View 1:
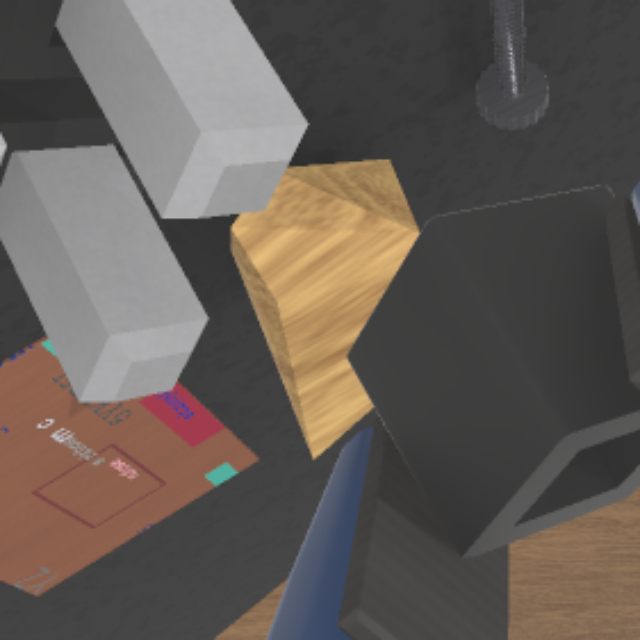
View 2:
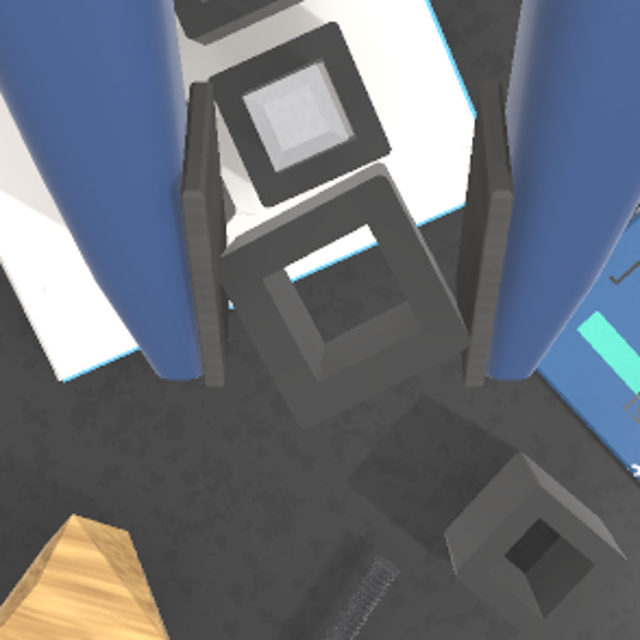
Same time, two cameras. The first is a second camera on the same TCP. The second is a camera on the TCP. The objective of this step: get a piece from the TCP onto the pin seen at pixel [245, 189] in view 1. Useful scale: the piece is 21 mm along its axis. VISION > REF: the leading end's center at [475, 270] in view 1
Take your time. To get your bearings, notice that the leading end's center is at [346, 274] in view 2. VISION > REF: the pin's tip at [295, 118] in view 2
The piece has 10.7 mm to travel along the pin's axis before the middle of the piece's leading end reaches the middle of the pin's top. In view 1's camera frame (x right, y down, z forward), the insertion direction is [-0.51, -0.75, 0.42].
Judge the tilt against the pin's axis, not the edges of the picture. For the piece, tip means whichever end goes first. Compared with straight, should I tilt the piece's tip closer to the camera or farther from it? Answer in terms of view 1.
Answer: Farther from the camera.

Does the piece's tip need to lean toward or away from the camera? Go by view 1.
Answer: It needs to lean away from the camera.

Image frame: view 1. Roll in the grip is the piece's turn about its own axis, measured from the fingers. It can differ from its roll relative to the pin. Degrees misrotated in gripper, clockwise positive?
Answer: -27.9°

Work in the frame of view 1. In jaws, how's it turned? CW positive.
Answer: -27.9°

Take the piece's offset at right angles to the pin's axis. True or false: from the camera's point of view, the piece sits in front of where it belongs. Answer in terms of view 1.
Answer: False

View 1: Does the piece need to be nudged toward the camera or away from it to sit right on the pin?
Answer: Toward it

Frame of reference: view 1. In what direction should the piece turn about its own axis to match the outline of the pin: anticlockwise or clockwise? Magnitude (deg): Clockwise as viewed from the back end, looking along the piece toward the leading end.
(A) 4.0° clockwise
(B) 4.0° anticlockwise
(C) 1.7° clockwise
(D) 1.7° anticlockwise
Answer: A
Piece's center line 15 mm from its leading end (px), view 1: [561, 407]
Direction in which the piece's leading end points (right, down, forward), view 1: [-0.49, -0.77, 0.40]
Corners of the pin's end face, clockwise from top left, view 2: [262, 105], [308, 84], [328, 131], [283, 151]
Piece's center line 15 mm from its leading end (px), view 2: [343, 294]
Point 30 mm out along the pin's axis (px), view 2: [288, 122]
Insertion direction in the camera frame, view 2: [0.00, -0.19, 0.98]
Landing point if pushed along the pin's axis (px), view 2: [345, 264]
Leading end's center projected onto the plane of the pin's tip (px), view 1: [417, 183]

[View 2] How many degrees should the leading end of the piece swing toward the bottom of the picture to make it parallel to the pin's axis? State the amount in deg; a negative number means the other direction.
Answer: 0.9
